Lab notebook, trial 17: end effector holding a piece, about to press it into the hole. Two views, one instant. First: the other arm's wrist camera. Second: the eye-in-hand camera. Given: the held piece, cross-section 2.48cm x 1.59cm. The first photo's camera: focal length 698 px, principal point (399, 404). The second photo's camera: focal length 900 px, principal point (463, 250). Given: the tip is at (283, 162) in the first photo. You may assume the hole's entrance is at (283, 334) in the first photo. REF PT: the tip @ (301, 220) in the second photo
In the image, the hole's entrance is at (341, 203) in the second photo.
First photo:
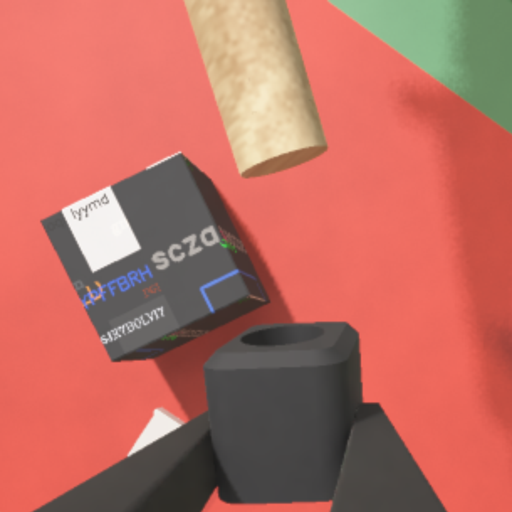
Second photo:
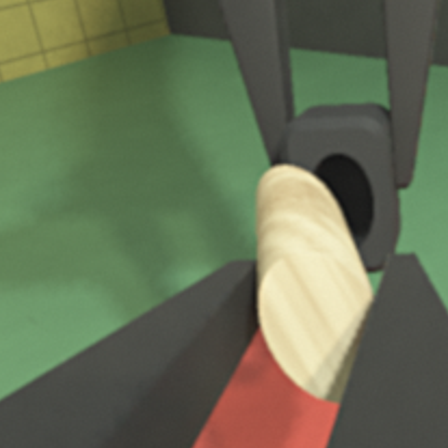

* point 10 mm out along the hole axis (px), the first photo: (279, 284)
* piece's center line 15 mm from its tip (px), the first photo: (257, 76)
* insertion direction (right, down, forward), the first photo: [0.04, 0.97, 0.25]
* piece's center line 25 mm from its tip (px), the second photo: (308, 253)
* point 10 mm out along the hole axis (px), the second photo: (335, 213)
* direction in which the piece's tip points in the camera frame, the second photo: [-0.22, -0.27, 0.94]
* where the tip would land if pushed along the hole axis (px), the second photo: (325, 186)
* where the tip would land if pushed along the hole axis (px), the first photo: (297, 337)
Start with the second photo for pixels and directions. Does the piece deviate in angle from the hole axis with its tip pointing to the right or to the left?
left
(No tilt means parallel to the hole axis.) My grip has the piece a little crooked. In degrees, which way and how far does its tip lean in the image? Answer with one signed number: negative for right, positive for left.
13.3°
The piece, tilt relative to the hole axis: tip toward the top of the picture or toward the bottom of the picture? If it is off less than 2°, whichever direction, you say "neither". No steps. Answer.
neither
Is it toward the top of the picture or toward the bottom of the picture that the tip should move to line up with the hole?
down
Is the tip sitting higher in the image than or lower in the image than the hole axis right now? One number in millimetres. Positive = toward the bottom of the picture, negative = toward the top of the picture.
-4.2
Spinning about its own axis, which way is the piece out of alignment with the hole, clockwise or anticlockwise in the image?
It's out anticlockwise.
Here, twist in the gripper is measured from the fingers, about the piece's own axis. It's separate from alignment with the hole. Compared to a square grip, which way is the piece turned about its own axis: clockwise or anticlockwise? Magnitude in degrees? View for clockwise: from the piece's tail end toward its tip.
anticlockwise, 23.5°
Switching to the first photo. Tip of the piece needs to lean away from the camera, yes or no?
Yes
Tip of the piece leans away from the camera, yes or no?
No
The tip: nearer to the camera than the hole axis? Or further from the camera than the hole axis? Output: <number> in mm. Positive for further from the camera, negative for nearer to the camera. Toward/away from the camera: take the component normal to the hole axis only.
-5.0
